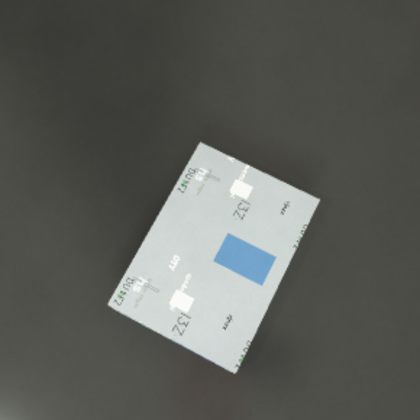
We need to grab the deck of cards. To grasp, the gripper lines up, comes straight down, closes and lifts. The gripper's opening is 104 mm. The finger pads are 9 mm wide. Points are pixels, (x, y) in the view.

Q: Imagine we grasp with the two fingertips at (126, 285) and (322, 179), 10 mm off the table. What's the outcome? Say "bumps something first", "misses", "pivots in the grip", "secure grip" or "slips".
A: bumps something first
